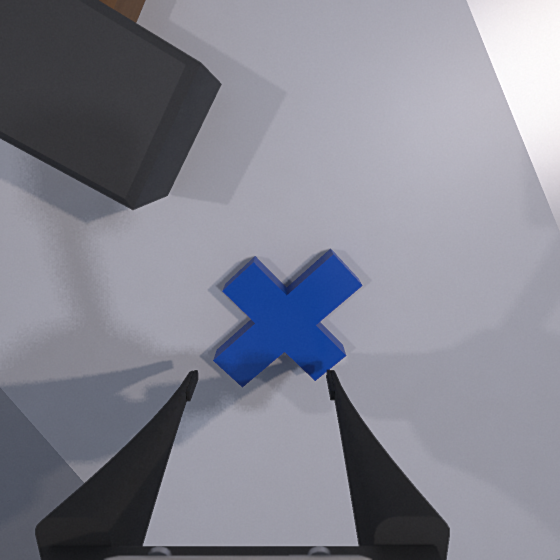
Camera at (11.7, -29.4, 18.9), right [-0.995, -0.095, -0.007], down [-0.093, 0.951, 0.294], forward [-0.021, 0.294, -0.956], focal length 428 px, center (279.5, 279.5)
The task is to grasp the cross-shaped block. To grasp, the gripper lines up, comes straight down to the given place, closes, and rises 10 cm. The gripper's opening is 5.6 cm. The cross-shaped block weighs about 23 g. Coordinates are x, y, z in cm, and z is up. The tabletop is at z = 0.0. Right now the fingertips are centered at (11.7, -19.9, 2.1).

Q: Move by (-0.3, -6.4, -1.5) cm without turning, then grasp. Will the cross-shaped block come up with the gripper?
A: No.
